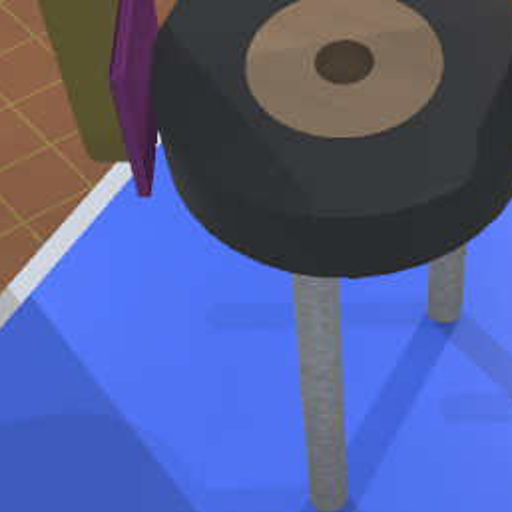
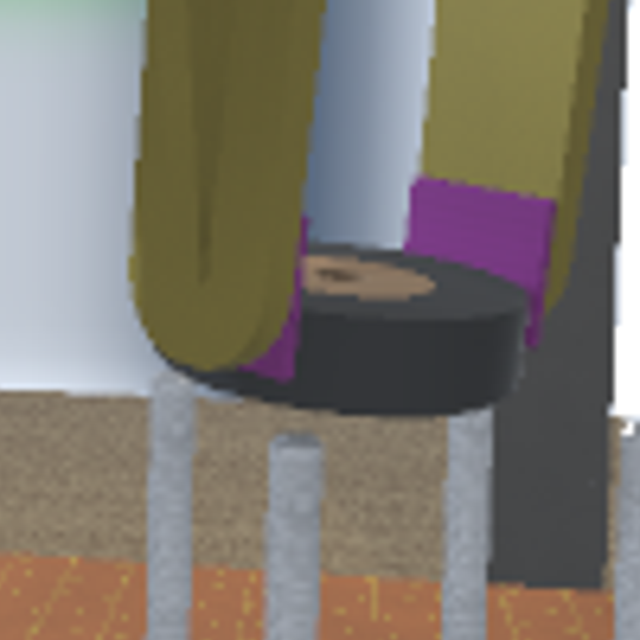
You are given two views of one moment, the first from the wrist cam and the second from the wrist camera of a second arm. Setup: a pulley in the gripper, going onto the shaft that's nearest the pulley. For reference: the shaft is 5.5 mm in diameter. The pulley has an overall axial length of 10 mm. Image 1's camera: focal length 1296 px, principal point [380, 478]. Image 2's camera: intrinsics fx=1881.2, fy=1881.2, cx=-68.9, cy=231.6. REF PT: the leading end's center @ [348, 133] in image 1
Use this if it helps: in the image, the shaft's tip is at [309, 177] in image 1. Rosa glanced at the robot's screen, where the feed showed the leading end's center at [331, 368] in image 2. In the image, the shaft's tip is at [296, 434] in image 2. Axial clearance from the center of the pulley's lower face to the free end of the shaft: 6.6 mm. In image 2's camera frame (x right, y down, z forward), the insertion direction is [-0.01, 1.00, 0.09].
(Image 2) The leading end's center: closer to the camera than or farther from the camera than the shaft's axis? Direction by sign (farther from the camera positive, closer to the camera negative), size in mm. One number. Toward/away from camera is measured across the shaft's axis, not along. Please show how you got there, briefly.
Image 2: leading end at [331, 368], shaft at [296, 434]
Image 1: leading end at [348, 133], shaft at [309, 177]
Let g be the gap along the axis, d the offset away from image 2's camera, and s the offset to the right in image 2
s ≈ 3.4 mm
In image 2 it looks 7.0 mm out along the axis: 0.98 g + 0.19 d = 7.0
In image 1 it looks 4.3 mm across the axis (right is positive): 0.8 d + 0.6 s = 4.3
Solving: g = 6.6 mm, d = 2.8 mm
So: 2.8
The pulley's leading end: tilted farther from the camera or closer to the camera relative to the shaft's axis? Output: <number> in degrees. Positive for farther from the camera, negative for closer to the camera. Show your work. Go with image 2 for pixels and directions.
If it were straight, the pulley would be seen about 81° from end-on
It's seen about 76° from end-on
Its rear end leans 81 - 76 = 5° closer to the camera, so its leading end points farther from the camera
So: 5
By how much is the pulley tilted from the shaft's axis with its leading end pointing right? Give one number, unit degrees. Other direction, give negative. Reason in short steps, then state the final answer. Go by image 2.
Leading end at [331, 368]
10 mm back along its center line: [341, 273]
If it were straight, that would be at [334, 272]
The difference has a component of 7.2 px right
At about 9.95 px/mm, that's 7.2 / 9.95 = 0.7 mm
Its rear end leans asin(0.7 / 10) = 4° that way, so its leading end points left
So: -4
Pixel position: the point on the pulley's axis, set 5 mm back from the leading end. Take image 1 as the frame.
[346, 98]
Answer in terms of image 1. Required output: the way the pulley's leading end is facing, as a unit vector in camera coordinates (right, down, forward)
[0.02, 0.46, 0.89]
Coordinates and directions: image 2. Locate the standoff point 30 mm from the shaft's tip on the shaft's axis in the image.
[303, 142]
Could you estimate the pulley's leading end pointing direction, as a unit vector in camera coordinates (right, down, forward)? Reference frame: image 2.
[-0.06, 0.98, 0.19]
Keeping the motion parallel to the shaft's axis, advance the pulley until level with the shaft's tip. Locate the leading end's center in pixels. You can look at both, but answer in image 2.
[329, 430]
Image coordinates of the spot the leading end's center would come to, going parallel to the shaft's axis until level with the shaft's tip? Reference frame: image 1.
[350, 182]
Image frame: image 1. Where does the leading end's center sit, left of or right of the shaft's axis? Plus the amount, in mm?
4.3 mm right
